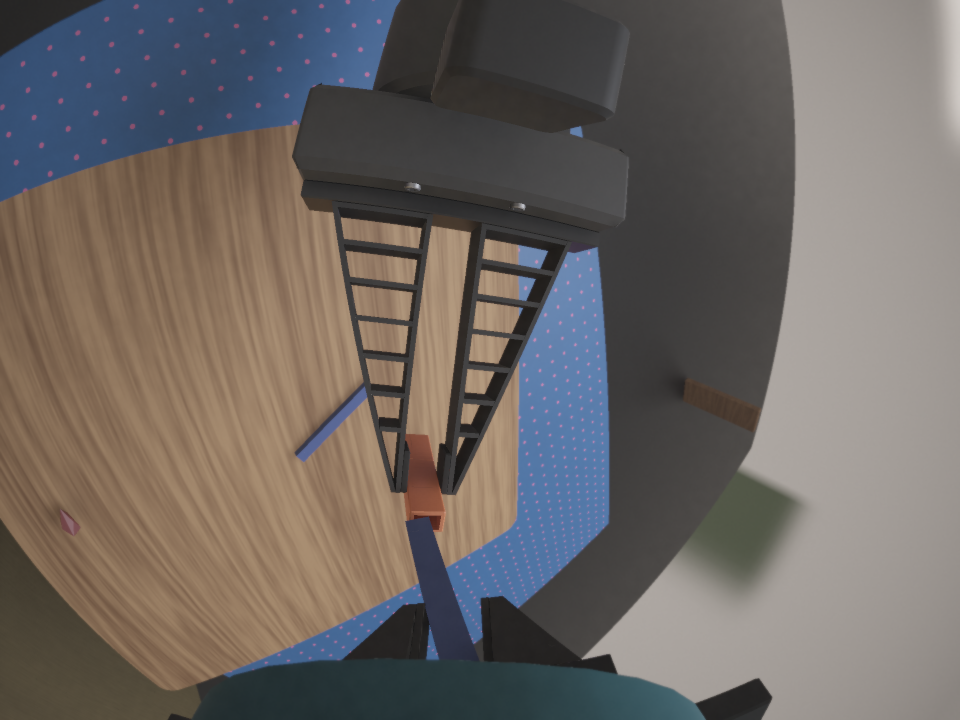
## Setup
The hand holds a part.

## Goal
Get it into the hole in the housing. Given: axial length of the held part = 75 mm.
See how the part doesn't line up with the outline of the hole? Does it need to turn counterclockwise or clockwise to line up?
clockwise
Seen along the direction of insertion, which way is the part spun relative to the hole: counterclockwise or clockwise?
It's spun counterclockwise.
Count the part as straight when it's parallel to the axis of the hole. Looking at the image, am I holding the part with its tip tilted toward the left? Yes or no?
Yes
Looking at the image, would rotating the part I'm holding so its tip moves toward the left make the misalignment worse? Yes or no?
Yes
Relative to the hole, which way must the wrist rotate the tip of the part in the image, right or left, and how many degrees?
Right, 3.6 degrees
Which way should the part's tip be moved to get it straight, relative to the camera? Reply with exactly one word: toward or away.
toward
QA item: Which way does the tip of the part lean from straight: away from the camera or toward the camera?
The tip leans 11.2° away from the camera.
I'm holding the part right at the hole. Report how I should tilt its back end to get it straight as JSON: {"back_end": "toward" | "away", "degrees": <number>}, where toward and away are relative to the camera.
{"back_end": "away", "degrees": 11.2}
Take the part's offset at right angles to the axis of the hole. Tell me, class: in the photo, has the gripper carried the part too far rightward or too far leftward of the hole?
It has carried it too far leftward.
